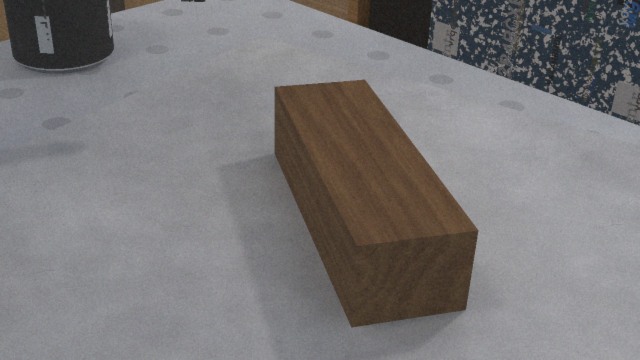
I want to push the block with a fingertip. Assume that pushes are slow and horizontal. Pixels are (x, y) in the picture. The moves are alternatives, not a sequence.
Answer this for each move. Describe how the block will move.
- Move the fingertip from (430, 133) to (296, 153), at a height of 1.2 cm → It slides, and turns counterclockwise by about 30° (seen from above).
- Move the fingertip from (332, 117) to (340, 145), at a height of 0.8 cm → It slides along with almost no turn.
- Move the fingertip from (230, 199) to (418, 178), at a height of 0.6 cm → It slides, and turns clockwise by about 45° (seen from above).
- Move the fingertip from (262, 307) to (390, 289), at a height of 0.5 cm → It slides, and turns counterclockwise by about 15° (seen from above).
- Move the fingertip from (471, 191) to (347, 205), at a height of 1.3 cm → It slides, and turns clockwise by about 20° (seen from above).
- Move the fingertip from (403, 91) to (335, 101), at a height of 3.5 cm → It slides, and turns counterclockwise by about 15° (seen from above).
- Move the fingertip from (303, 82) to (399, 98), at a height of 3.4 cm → It slides, and turns clockwise by about 20° (seen from above).
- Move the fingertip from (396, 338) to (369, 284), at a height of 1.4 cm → It slides along with almost no turn.
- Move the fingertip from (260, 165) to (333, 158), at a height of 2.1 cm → It slides, and turns clockwise by about 15° (seen from above).
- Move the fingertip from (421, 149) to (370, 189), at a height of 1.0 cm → It slides, and turns counterclockwise by about 10° (seen from above).
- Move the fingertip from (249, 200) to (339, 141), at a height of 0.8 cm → It slides, and turns clockwise by about 25° (seen from above).
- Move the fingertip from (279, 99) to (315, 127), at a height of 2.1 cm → It slides along with almost no turn.
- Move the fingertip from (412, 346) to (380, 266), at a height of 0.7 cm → It slides along with almost no turn.
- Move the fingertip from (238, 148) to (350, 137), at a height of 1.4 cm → It slides, and turns clockwise by about 25° (seen from above).
